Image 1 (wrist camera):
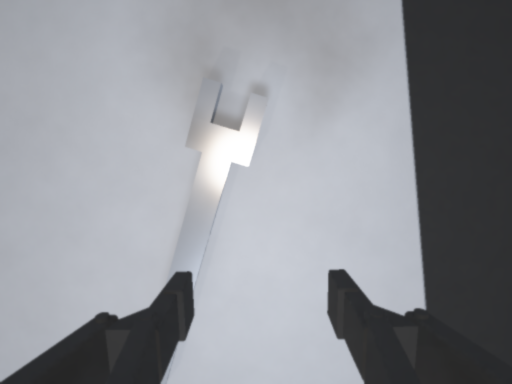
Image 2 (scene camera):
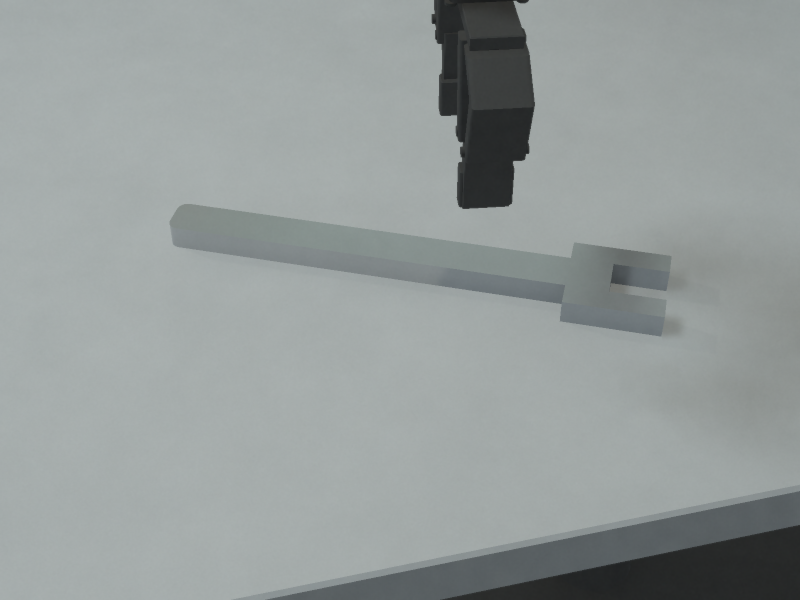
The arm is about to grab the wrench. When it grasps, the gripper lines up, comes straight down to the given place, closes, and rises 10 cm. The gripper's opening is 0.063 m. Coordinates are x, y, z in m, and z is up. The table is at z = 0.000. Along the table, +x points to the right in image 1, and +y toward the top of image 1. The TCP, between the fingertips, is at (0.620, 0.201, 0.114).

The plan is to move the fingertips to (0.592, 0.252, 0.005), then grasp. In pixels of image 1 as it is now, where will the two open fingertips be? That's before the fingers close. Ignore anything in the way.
(184, 165) and (264, 164)

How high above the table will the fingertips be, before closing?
0.005 m

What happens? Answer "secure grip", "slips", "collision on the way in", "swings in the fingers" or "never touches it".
swings in the fingers
